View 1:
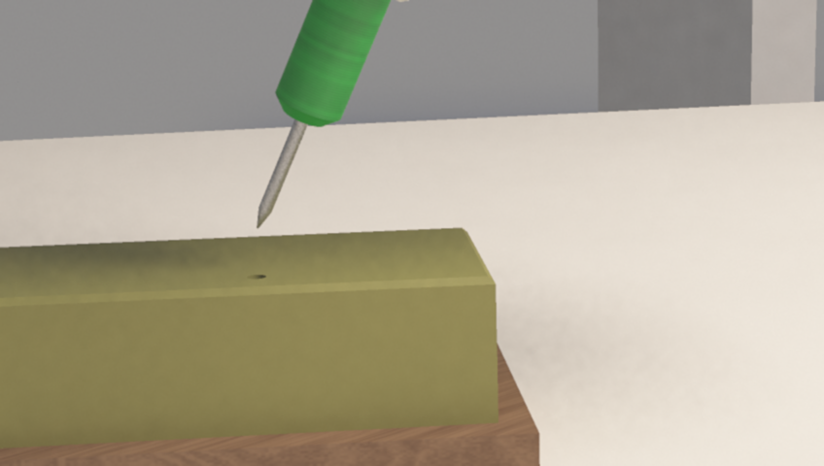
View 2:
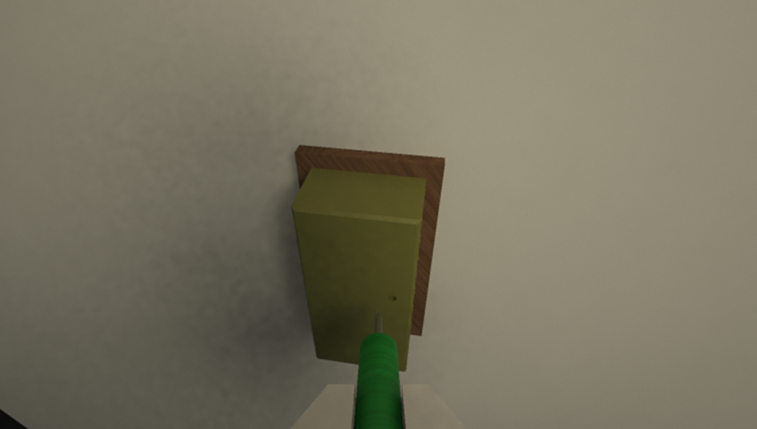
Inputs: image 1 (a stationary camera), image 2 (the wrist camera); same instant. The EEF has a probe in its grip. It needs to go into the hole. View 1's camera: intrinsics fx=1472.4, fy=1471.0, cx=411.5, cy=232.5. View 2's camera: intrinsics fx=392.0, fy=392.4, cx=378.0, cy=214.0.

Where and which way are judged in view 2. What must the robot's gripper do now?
Tilt the probe's rear end 6° to the left and 25° away from the viewer, pivoting on its tip. Move the probe 3.8 mm to the right. Then push it straight in.
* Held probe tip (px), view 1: (257, 228)
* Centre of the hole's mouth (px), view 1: (256, 276)
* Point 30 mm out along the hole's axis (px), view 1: (246, 76)
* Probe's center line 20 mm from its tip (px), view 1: (306, 109)
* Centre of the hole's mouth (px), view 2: (392, 298)
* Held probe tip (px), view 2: (378, 312)
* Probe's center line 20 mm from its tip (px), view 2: (378, 347)
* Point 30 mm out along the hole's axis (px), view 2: (378, 381)
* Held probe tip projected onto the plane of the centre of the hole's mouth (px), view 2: (381, 296)
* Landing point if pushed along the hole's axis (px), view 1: (259, 271)

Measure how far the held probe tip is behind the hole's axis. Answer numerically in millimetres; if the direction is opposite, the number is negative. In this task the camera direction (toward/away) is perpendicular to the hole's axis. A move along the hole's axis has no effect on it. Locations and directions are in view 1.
+3.7

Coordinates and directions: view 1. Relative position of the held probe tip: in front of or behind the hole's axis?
Behind

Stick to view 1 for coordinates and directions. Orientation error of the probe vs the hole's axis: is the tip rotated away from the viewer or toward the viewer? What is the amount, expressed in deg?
10° away

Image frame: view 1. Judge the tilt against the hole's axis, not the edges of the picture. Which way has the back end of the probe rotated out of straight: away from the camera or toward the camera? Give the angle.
Toward the camera, 10°
